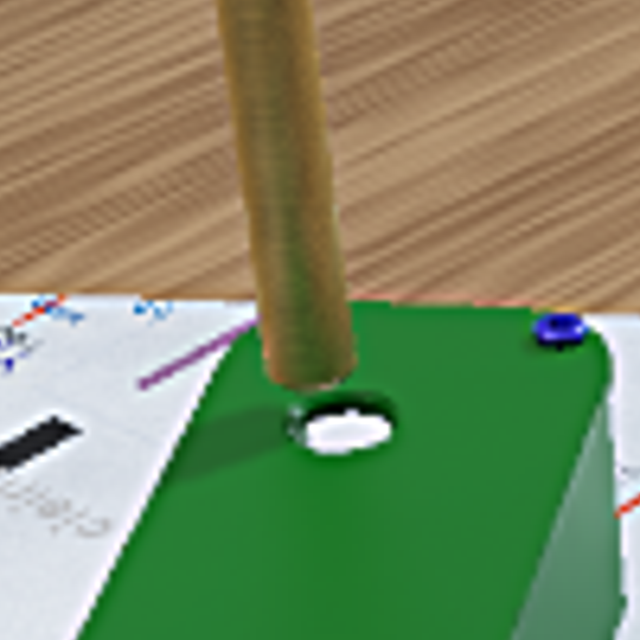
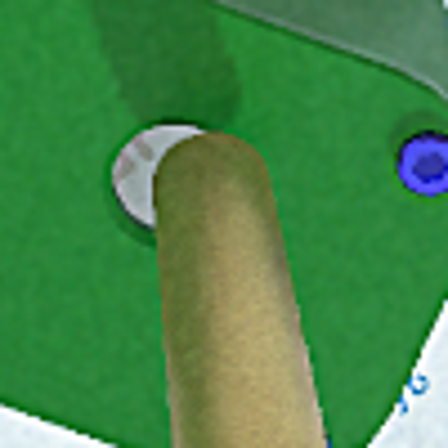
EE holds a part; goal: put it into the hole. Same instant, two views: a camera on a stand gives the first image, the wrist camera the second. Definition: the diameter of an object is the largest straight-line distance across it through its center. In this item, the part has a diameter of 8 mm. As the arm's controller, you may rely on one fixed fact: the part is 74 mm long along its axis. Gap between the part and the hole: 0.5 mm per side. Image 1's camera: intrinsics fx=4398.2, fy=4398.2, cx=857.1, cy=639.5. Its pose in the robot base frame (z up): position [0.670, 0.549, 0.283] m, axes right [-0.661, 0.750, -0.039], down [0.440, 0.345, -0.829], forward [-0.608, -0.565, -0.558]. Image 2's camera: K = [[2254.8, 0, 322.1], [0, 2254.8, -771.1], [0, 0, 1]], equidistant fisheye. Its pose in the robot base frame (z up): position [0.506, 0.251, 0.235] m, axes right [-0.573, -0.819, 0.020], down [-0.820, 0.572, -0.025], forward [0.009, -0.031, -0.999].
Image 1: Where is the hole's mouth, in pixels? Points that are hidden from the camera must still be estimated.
x=342, y=419
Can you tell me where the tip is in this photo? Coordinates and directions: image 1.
x=313, y=378
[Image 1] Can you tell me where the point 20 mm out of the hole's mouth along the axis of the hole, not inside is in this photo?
x=317, y=216
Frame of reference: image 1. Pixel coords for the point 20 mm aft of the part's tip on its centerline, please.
x=285, y=165
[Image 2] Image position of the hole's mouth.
x=175, y=186
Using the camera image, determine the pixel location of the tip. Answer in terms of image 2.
x=210, y=179
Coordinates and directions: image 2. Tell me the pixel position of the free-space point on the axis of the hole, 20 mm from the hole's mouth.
x=162, y=310
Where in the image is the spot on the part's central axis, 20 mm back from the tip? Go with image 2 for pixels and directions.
x=228, y=305
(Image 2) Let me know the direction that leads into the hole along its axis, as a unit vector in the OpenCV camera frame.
[-0.02, 0.02, 1.00]
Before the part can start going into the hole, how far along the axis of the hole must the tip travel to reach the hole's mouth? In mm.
3 mm
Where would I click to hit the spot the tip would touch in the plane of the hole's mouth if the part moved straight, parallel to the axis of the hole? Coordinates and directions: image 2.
x=211, y=162
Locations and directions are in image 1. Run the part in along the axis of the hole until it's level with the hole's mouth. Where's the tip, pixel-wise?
x=317, y=408
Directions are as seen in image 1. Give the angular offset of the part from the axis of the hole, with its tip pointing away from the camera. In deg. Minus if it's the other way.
-5
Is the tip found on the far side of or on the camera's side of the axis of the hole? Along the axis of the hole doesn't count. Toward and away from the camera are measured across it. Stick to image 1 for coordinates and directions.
far side
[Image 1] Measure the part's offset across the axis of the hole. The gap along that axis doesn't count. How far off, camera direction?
2 mm too far from the camera.
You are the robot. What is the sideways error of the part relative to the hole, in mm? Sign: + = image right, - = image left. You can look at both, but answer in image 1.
-2 mm
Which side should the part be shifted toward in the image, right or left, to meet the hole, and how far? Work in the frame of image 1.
Right, 2 mm
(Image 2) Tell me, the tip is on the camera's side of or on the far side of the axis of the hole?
camera's side
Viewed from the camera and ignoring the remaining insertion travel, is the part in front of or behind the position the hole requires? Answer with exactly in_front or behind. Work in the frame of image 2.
in_front
